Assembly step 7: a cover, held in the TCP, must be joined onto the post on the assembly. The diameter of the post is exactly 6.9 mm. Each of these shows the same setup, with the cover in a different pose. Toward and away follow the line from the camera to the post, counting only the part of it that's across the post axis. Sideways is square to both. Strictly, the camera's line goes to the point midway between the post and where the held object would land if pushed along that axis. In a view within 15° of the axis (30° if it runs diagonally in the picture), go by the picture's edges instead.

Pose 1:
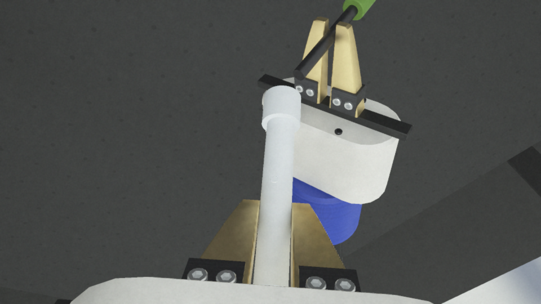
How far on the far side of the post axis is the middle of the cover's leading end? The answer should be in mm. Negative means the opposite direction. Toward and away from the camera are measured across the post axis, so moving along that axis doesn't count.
-7.1
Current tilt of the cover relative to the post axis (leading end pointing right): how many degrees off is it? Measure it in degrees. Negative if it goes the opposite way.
-27
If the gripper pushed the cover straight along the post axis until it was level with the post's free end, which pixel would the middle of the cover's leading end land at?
(305, 69)
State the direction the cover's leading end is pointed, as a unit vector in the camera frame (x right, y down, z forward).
[0.07, -0.86, 0.50]

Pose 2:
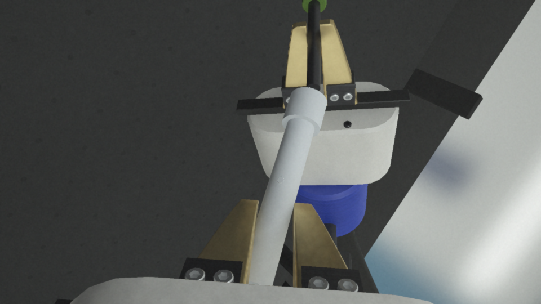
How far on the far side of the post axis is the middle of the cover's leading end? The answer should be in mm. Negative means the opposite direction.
-2.4
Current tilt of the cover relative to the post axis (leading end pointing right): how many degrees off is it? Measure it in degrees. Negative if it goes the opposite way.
12
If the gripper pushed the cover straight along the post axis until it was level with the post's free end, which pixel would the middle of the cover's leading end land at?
(309, 85)
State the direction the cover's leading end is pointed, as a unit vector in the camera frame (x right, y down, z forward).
[0.28, -0.84, 0.47]

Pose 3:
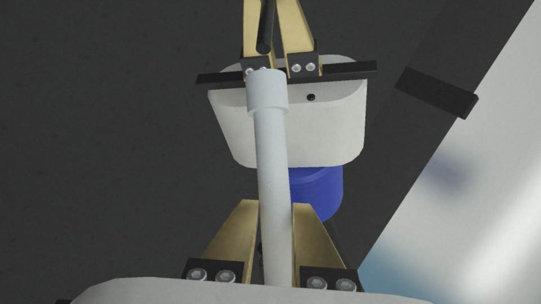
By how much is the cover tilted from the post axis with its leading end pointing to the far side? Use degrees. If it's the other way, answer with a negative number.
-20
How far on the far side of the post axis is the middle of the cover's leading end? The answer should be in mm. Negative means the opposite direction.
0.8
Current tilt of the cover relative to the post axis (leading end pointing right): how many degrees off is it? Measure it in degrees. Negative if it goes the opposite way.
-10
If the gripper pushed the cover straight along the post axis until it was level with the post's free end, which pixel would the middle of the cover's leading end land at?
(268, 51)
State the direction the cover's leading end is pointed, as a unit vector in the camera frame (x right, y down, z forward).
[-0.07, -0.98, 0.18]
